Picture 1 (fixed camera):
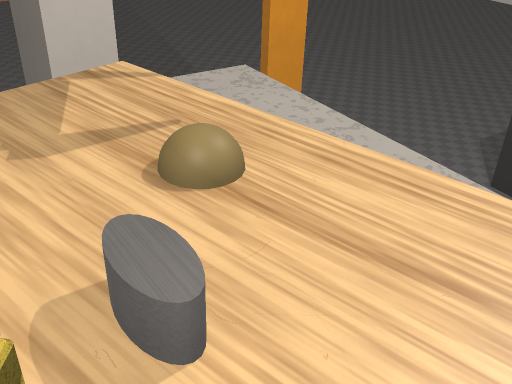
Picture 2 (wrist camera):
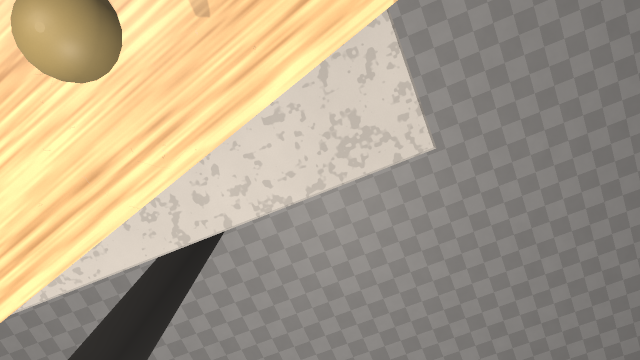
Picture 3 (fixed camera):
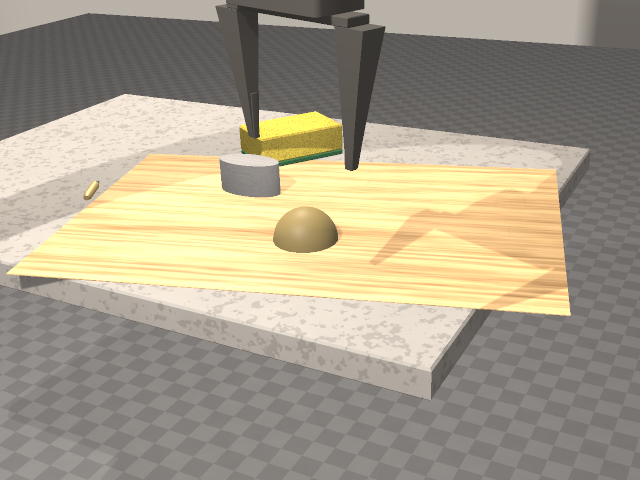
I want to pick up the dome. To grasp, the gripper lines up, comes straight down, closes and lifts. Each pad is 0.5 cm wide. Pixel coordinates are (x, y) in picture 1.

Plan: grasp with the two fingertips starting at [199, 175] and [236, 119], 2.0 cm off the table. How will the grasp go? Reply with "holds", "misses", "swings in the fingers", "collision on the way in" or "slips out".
slips out
